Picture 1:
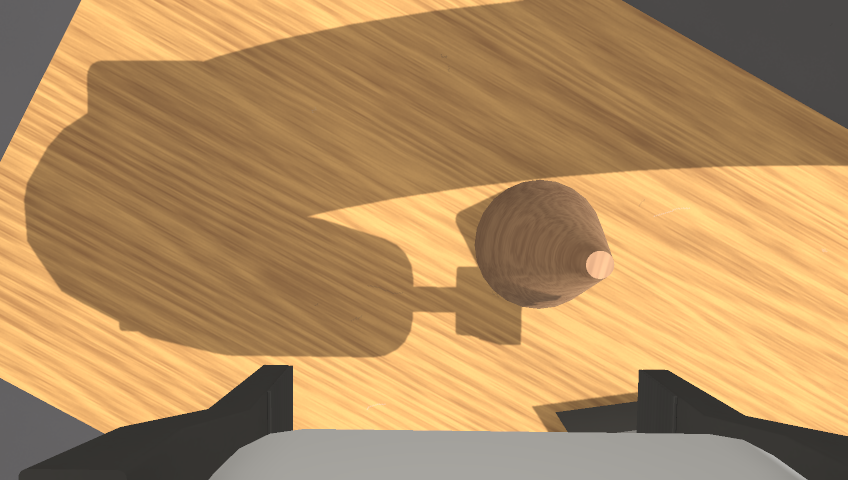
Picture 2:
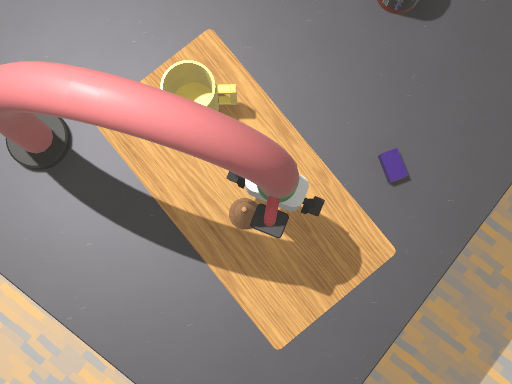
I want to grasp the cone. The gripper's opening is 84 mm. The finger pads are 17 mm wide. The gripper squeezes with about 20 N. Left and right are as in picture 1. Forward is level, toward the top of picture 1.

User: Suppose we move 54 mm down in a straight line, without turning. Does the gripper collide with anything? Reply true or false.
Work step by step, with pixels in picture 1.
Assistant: Path of the gripper's tip: (465, 402) to (453, 346)
Height above the table: 65 mm to 11 mm
Nothing is in the way.
Answer: false
